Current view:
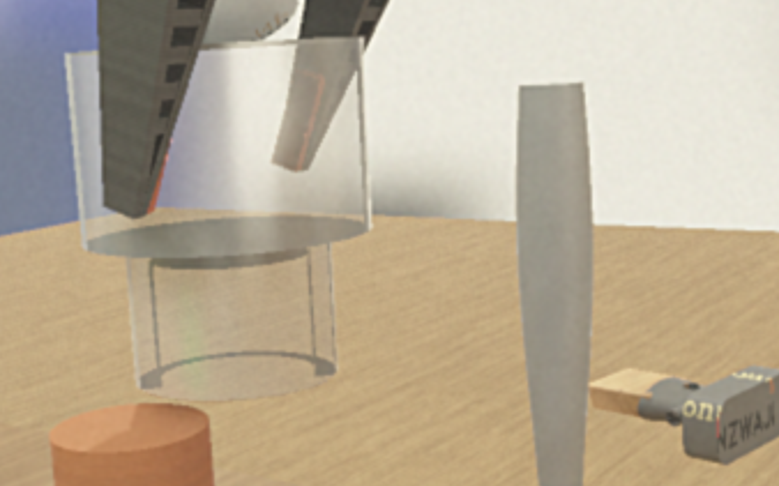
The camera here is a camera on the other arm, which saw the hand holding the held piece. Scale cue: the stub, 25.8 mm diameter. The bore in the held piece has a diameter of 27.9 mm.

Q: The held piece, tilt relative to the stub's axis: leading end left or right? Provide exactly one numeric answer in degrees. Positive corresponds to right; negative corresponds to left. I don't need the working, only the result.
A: -0.4
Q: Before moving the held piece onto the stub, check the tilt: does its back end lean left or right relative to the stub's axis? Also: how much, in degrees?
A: 0.4° right
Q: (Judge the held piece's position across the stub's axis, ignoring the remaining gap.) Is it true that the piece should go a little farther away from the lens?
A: No
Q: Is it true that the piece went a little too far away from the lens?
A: Yes
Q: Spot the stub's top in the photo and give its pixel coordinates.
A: (129, 426)
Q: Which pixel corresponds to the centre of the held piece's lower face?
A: (237, 374)
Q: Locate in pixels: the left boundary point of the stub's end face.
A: (49, 433)
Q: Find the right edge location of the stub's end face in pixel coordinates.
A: (209, 418)
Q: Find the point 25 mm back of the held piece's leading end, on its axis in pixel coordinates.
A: (227, 233)
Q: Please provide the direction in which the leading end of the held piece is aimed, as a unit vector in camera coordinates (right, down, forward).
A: [0.06, 0.98, 0.17]
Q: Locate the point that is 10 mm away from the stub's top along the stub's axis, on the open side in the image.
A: (124, 366)
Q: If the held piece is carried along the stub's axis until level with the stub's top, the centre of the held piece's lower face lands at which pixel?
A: (238, 390)
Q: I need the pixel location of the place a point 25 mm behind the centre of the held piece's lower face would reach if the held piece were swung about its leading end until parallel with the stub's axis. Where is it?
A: (226, 234)
